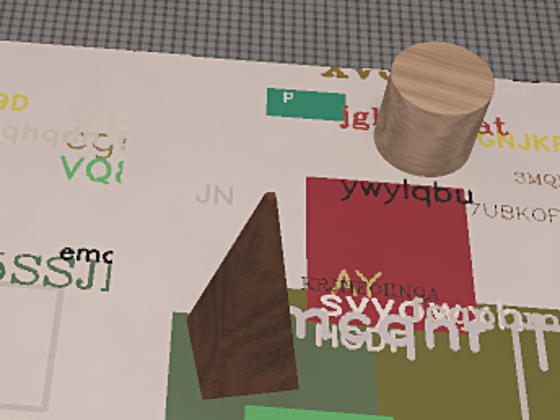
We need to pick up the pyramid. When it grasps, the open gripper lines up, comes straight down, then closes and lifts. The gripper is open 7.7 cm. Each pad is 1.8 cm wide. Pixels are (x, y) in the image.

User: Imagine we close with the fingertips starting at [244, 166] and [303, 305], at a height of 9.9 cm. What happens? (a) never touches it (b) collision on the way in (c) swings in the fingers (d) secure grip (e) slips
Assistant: d
